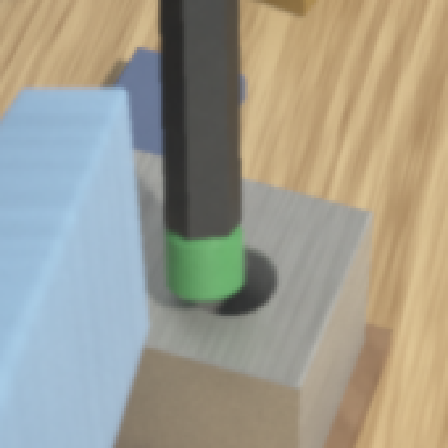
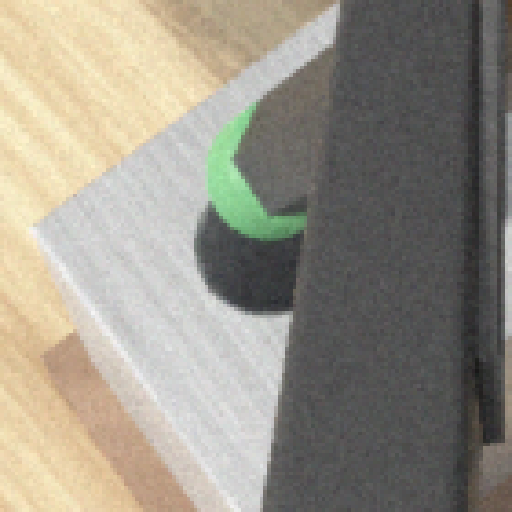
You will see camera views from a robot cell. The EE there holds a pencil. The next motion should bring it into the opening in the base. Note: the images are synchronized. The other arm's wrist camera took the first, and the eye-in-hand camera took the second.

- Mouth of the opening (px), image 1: (231, 279)
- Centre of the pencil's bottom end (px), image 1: (204, 288)
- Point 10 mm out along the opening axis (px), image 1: (230, 231)
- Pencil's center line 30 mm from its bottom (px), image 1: (200, 73)
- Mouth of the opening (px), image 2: (273, 238)
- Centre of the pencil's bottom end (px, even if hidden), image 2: (265, 175)
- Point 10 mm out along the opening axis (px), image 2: (258, 187)
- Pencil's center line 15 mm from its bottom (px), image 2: (317, 141)
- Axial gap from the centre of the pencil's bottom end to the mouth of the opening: 1.9 mm
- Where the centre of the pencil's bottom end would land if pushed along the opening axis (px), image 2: (268, 185)
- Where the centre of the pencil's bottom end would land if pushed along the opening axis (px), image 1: (205, 297)

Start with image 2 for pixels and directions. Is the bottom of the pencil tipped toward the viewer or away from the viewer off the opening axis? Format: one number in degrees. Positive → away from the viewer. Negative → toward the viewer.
+20

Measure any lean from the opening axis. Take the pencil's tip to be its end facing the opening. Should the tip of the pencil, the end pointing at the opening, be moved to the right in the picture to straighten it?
Yes

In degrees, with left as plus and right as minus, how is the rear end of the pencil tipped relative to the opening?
-17°

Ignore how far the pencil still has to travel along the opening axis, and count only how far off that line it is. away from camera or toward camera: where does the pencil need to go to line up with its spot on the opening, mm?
toward camera, 4.4 mm

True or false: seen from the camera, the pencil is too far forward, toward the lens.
False
